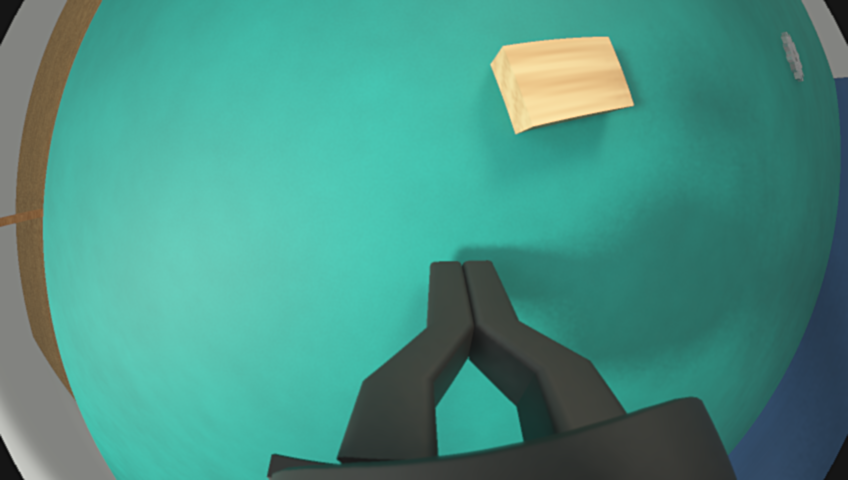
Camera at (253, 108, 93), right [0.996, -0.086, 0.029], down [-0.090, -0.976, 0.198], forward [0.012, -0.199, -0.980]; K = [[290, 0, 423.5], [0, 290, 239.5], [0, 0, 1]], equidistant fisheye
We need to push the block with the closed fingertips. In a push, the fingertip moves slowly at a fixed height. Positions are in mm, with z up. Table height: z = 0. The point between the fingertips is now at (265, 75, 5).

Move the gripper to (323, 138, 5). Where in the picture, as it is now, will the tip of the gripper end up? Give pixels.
(601, 91)

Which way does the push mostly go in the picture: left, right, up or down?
up

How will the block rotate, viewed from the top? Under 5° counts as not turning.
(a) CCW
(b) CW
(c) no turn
a

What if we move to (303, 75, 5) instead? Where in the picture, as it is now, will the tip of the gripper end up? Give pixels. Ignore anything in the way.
(564, 270)
